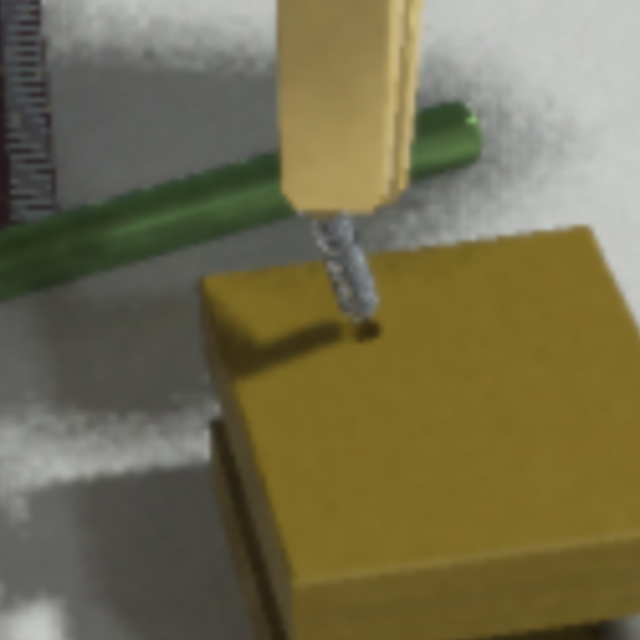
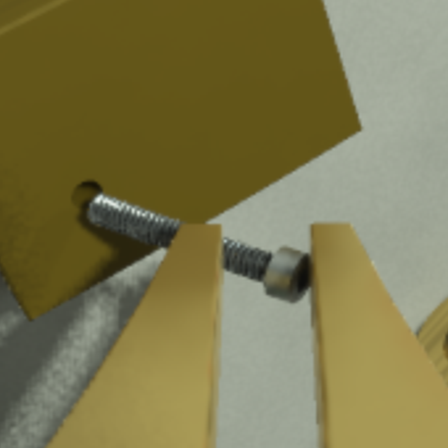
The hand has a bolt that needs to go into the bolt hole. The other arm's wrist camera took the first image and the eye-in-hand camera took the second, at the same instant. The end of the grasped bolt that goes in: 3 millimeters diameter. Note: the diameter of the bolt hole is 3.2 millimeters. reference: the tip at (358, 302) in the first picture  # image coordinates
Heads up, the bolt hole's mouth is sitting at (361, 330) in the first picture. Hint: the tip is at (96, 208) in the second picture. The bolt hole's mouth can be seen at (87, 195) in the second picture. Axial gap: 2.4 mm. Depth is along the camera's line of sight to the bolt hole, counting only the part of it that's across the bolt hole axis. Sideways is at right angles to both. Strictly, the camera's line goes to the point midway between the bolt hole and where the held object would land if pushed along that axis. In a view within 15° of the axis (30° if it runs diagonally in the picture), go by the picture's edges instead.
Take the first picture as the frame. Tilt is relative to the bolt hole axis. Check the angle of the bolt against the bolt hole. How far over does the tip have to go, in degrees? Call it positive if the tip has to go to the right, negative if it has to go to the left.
-6°
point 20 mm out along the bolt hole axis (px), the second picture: (178, 308)
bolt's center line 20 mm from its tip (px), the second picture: (288, 274)
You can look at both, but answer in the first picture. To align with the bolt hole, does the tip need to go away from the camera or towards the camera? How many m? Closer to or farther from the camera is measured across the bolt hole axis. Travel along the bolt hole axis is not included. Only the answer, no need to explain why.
0.0000 m
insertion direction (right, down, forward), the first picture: [0.08, 0.91, 0.41]
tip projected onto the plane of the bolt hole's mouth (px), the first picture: (359, 329)
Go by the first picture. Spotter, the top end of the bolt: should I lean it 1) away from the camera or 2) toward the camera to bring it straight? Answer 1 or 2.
1
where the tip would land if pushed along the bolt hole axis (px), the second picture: (87, 196)
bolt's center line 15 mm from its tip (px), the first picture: (330, 214)
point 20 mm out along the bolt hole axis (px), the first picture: (347, 95)
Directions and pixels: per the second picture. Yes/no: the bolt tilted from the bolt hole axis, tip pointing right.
no
